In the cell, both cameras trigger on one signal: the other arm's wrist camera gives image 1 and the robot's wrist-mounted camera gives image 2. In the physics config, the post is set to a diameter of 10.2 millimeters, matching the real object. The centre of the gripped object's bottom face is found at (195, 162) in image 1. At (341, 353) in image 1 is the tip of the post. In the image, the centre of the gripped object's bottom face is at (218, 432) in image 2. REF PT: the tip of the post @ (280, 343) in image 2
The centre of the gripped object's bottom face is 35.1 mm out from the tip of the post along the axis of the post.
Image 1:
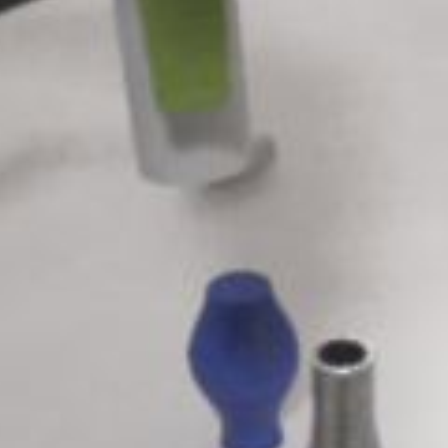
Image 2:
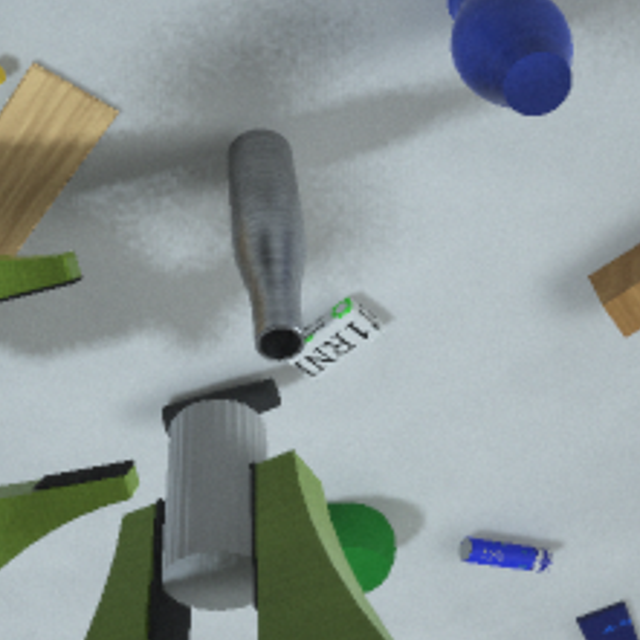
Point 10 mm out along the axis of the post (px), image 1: (341, 297)
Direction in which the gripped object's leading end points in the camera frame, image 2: [0.00, -0.61, 0.80]
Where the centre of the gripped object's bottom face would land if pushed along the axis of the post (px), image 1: (216, 380)
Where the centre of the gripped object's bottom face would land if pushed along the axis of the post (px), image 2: (213, 286)
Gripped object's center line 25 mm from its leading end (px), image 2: (217, 565)

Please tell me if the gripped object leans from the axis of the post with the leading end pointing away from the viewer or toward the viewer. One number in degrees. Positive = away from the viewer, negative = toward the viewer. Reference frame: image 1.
0
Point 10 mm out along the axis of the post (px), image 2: (283, 380)

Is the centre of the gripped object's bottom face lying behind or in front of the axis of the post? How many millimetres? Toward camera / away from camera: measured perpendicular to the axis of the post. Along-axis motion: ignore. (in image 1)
In front, 5.1 mm
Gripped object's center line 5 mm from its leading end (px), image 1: (191, 127)

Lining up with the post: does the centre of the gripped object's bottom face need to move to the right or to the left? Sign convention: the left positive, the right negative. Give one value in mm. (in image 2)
-11.9

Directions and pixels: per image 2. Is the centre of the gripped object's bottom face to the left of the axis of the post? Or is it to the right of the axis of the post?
Left
